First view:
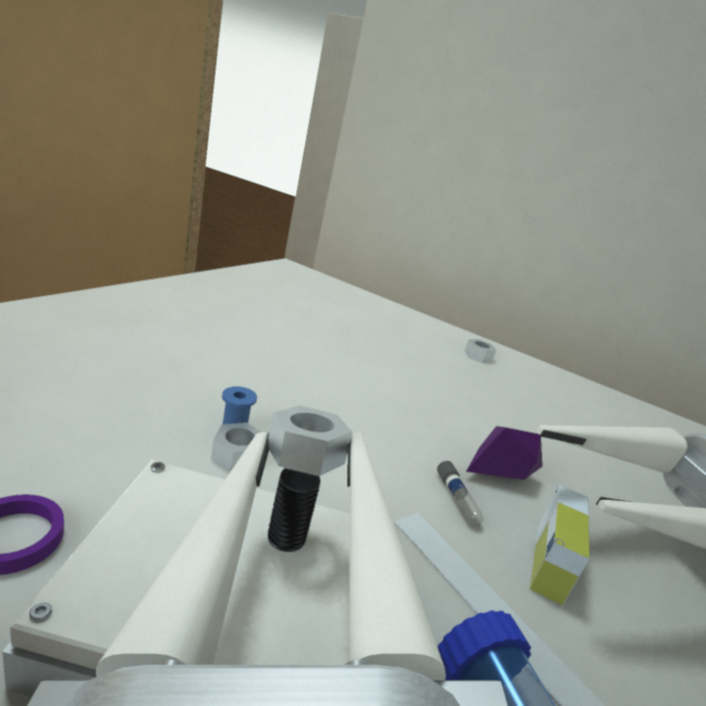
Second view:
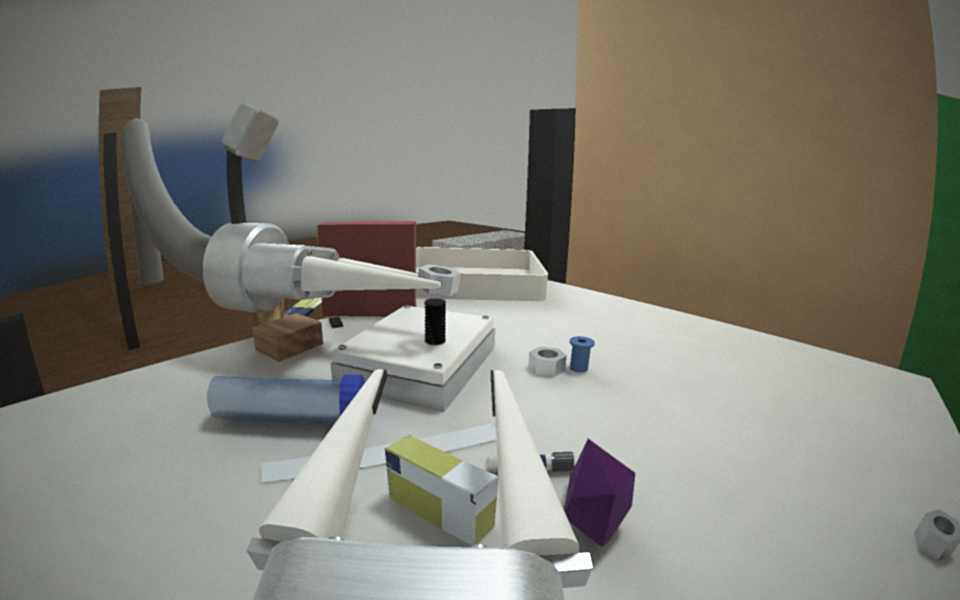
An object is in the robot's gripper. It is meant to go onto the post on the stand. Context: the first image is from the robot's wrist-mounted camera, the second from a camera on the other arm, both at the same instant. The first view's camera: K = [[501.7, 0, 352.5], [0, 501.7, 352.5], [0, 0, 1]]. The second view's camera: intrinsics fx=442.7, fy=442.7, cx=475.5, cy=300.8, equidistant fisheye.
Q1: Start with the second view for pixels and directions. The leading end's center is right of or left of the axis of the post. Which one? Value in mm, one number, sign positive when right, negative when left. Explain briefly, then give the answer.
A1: Leading end at (437, 289), post at (435, 301)
Gap along the axis ≈ 8.9 mm
Pushed straight on, it lands at (437, 301)
Its miss has a component of 1.8 px right
Scale that way ≈ 1.42 px/mm
Offset = 1.8 / 1.42 = 1.3 mm
So: 1.3

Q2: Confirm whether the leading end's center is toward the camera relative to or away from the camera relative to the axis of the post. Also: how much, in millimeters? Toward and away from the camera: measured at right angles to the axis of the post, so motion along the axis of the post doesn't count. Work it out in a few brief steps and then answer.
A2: The second view: leading end at (437, 289), post at (435, 301)
The first view: leading end at (305, 455), post at (300, 477)
Let g be the gap along the axis, d the offset away from the second view's camera, and s the offset to the right in the second view
s ≈ 1.3 mm
In the second view it looks 8.4 mm out along the axis: 0.96 g + 0.3 d = 8.4
In the first view it looks -0.1 mm across the axis (right is positive): -0.94 d - 0.33 s = -0.1
Solving: g = 8.9 mm, d = -0.4 mm
So: Toward, 0.4 mm

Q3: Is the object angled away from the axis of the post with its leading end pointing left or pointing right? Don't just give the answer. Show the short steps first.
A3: Leading end at (437, 289)
10 mm back along its center line: (439, 275)
If it were straight, that would be at (437, 275)
The difference has a component of 2.3 px right
At about 1.45 px/mm, that's 2.3 / 1.45 = 1.6 mm
Its tail end leans asin(1.6 / 10) = 9° that way, so its leading end points left
So: Left
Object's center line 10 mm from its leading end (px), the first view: (310, 431)
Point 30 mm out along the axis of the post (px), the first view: (316, 409)
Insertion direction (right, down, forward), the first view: [-0.23, 0.89, 0.40]
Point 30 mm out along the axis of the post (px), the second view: (435, 259)
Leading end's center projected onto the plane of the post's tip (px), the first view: (301, 474)
